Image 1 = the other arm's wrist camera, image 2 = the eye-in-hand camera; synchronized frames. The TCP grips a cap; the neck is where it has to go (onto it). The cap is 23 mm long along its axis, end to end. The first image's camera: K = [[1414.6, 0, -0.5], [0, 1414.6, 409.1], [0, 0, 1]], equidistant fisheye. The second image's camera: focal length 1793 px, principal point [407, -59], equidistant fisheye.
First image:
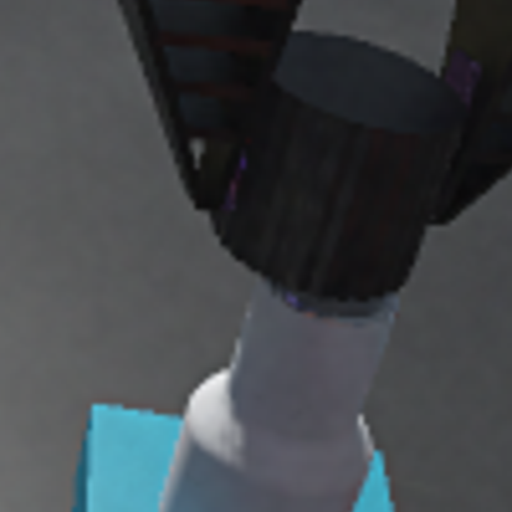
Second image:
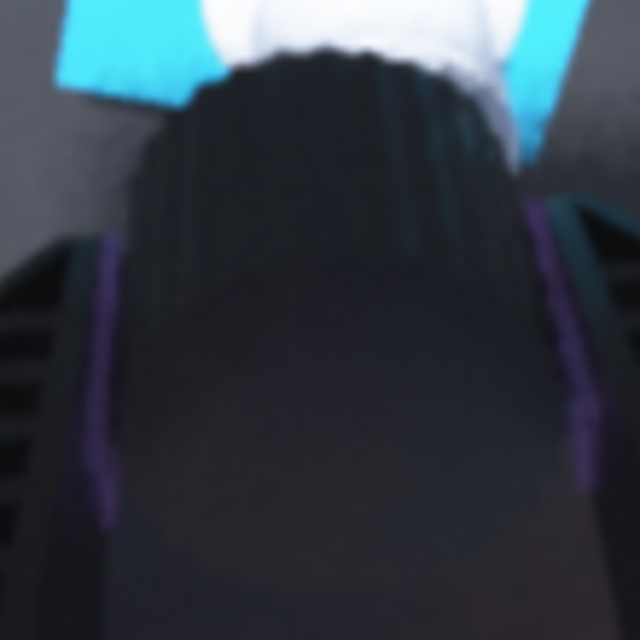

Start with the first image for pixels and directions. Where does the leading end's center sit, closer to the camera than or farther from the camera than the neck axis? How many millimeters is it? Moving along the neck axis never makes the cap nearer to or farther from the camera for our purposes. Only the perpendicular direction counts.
2.7 mm closer
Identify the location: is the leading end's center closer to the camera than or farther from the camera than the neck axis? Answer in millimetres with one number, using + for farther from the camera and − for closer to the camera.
-2.7
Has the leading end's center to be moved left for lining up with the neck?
no
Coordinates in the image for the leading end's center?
[311, 241]
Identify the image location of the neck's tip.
[331, 283]
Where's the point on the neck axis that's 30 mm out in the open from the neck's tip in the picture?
[396, 76]
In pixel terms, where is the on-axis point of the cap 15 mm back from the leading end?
[344, 137]
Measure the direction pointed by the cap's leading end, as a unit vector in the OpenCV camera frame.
[-0.16, 0.77, 0.62]
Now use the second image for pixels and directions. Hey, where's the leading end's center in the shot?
[322, 213]
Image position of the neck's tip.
[387, 156]
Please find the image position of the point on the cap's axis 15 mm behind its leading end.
[334, 351]
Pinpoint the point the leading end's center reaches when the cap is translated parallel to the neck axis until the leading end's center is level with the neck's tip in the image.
[318, 163]
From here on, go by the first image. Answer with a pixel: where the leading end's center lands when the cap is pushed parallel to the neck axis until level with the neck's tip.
[298, 282]
